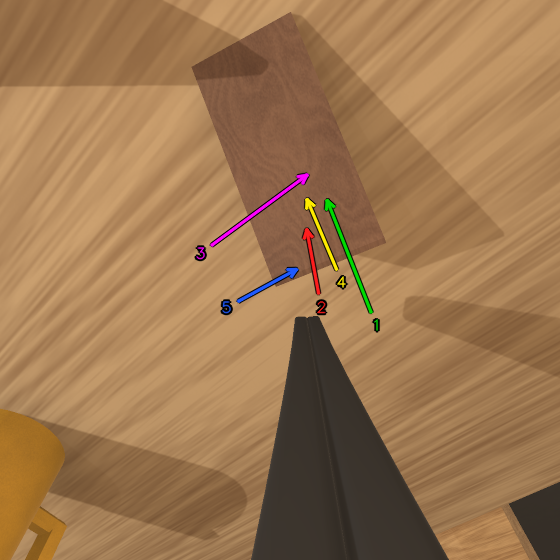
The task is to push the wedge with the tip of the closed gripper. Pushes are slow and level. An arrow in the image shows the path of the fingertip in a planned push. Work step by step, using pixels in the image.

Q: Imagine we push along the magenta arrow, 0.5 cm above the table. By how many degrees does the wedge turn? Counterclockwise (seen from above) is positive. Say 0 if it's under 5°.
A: Center of mass: (294, 172)
Path: (212, 244) to (306, 175)
Looking along the push, its line passes 0.6 cm right of the center of mass.
Pushing on the right turns it counterclockwise.
Answer: 24
